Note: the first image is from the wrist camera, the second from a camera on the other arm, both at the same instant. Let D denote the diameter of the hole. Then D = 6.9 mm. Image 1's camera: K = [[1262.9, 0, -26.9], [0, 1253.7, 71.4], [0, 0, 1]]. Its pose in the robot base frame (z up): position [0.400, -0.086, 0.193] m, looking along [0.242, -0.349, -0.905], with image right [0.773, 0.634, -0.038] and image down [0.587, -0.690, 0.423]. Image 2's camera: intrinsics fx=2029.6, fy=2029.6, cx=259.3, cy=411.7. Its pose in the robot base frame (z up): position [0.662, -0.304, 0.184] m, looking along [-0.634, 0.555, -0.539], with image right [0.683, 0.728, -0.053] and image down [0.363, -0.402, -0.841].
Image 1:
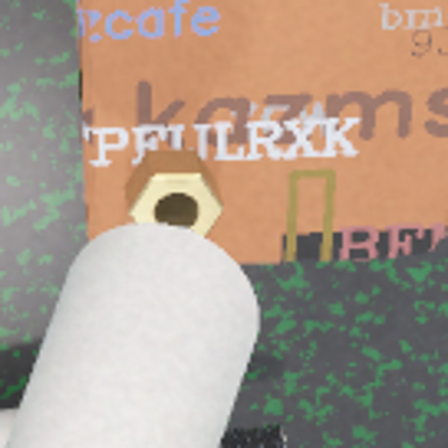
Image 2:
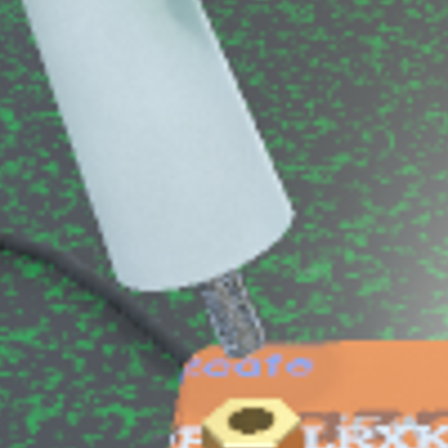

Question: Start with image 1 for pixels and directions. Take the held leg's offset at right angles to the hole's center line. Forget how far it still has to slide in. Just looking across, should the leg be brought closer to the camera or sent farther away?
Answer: farther away
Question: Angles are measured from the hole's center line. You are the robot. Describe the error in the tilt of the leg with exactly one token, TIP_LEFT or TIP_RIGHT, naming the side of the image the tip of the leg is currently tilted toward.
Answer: TIP_RIGHT
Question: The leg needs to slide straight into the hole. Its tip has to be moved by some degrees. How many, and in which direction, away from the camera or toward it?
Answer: 6 degrees, toward the camera.
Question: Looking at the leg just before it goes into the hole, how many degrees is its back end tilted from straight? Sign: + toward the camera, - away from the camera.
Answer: +6°
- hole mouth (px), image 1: (176,212)
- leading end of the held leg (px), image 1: (182,243)
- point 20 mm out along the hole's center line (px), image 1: (192,289)
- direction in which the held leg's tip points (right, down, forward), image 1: [0.32, -0.38, 0.87]
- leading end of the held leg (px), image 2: (245,348)
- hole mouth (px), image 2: (251,420)
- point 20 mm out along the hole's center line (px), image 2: (243,296)
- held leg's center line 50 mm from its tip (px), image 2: (115,17)
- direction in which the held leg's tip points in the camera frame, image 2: [0.33, 0.83, 0.45]
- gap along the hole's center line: 10.9 mm
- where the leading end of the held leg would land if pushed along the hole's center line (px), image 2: (250,414)
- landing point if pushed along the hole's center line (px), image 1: (174,204)
